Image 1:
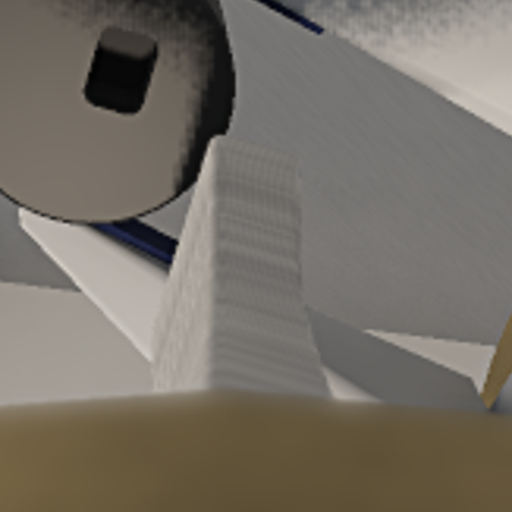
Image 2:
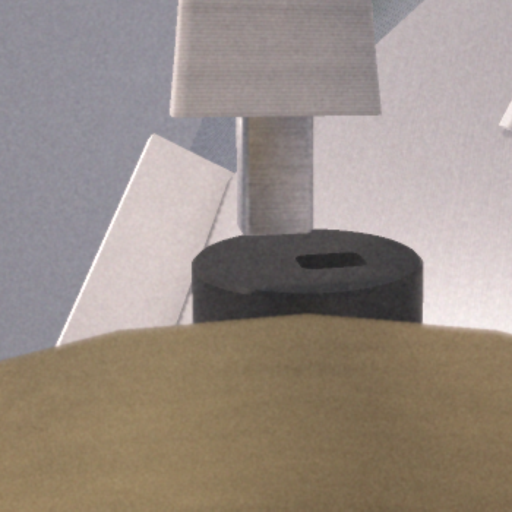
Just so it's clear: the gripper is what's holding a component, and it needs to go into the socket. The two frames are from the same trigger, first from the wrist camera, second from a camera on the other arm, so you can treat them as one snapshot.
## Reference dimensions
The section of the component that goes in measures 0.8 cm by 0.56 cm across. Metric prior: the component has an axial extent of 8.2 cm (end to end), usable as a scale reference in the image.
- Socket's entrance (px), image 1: (121, 71)
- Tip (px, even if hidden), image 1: (225, 217)
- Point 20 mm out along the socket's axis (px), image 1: (115, 113)
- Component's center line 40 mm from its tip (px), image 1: (225, 349)
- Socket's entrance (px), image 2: (330, 260)
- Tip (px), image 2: (274, 229)
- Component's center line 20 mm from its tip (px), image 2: (274, 49)
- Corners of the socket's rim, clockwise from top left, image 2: (292, 255), (356, 251), (370, 265), (303, 270)
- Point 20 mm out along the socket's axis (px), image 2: (331, 112)
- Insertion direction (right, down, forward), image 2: [0.00, 0.99, 0.13]
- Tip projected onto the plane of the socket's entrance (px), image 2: (275, 302)
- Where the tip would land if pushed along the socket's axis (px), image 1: (222, 194)

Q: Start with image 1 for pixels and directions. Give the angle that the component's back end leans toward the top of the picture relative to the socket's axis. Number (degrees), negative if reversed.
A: +1.4

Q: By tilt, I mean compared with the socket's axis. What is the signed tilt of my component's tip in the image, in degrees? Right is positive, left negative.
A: 2.2°

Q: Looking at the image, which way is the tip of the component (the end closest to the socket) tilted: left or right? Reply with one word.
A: right

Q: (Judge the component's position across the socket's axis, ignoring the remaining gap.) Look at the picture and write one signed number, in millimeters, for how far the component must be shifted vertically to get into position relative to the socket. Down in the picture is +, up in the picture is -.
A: -13.9 mm

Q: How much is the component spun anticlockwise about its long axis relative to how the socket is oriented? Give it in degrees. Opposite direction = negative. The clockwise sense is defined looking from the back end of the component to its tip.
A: +0.2

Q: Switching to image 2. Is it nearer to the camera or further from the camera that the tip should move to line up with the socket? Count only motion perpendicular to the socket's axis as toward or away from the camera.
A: Further
